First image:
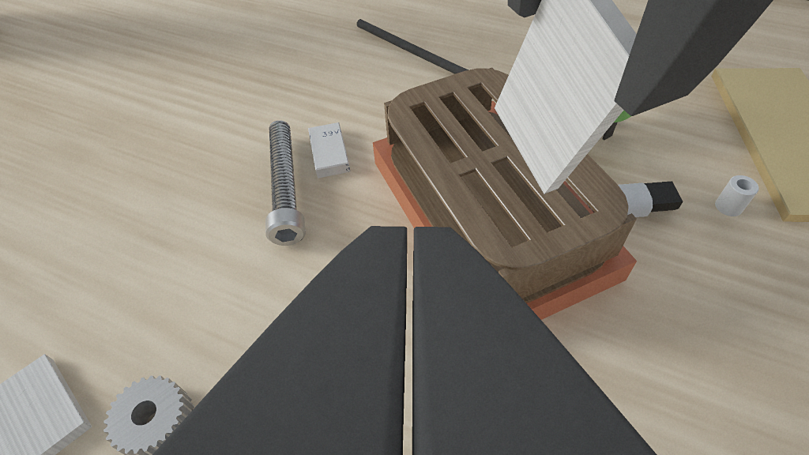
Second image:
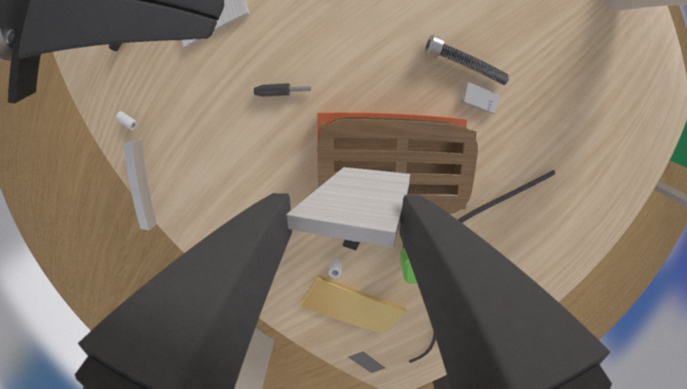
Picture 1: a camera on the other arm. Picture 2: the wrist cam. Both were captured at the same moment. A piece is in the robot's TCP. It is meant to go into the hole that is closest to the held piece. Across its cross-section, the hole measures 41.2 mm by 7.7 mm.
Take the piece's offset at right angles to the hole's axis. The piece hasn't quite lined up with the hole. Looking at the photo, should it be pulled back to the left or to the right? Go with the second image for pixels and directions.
It should be pulled back to the left.

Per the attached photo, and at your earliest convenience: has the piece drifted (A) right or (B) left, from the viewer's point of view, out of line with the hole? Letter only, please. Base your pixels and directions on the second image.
A

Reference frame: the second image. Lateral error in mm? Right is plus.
5.0 mm

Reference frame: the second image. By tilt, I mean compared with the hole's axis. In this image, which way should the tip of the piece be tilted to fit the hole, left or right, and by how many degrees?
Left, 16.4 degrees

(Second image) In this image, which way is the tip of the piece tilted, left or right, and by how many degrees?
Right, 16.4 degrees
